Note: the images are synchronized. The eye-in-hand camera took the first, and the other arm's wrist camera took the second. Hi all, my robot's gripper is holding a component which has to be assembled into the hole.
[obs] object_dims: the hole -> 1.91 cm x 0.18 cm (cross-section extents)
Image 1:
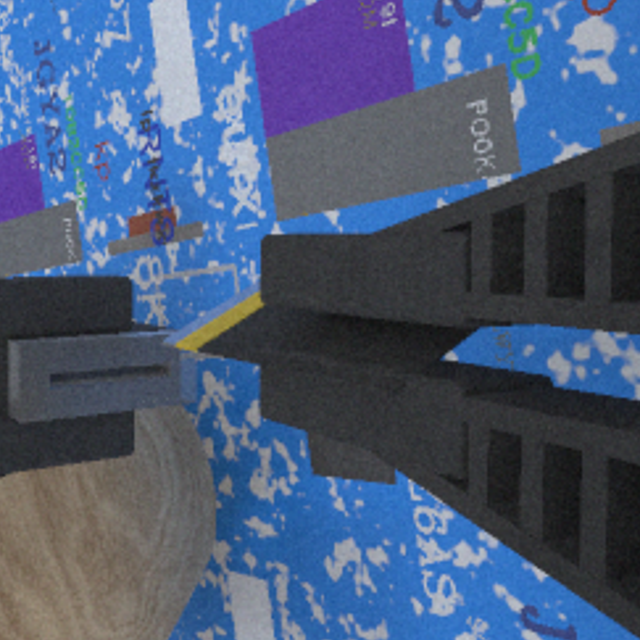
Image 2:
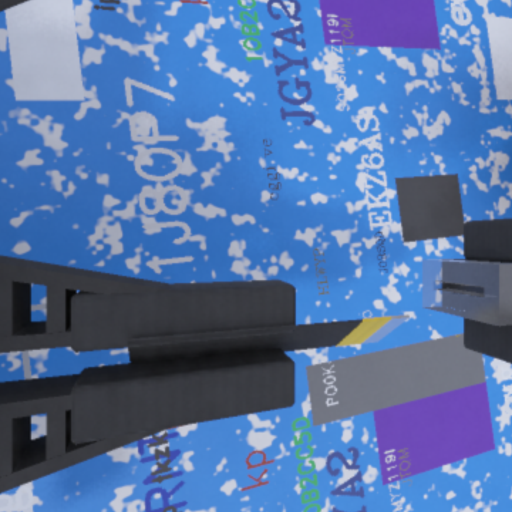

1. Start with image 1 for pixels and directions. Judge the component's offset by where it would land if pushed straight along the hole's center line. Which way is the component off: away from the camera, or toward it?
away

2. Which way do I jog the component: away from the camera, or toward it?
toward

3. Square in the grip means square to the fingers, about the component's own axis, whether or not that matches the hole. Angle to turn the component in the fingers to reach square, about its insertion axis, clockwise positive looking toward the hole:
+27.1°

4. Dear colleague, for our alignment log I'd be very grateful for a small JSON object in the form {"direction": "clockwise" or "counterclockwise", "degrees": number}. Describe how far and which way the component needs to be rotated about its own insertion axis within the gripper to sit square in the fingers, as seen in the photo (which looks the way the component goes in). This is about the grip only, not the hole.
{"direction": "clockwise", "degrees": 27.1}

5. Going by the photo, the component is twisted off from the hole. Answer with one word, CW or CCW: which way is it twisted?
CCW

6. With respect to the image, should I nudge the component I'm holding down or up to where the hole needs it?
down

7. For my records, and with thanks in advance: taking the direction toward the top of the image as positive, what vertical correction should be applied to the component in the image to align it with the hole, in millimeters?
-12.0 mm

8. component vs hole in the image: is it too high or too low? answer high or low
high
